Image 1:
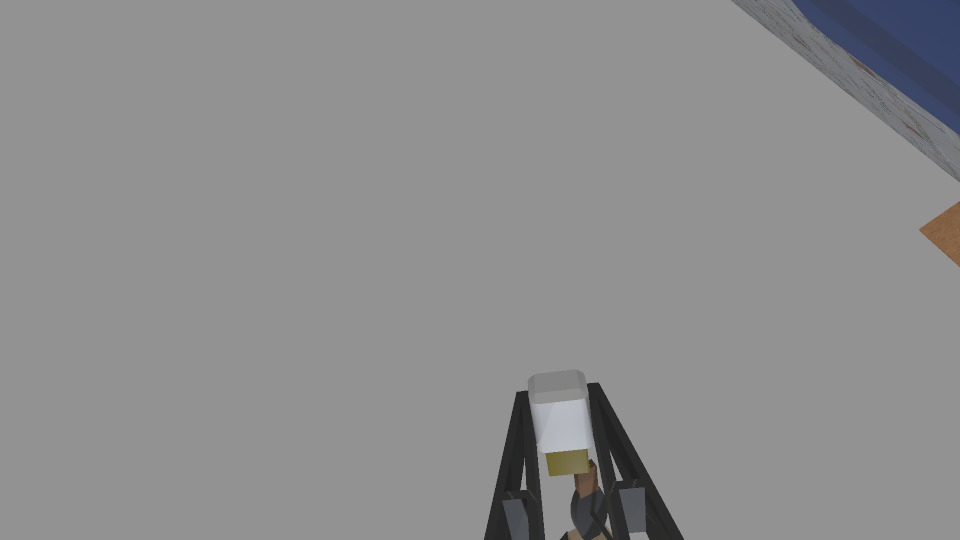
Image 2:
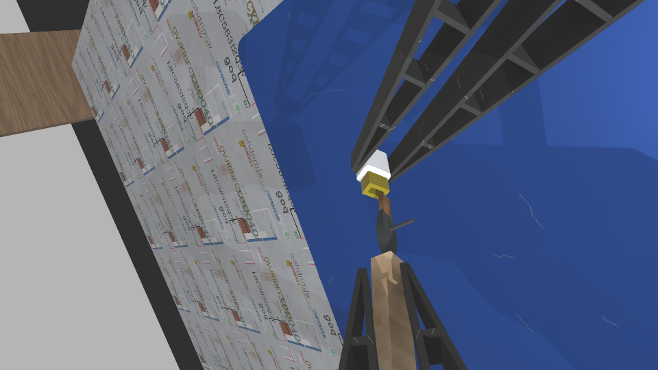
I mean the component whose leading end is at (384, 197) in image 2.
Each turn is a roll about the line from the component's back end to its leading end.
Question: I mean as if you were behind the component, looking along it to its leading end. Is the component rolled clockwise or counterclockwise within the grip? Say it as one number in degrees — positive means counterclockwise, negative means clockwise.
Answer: 29
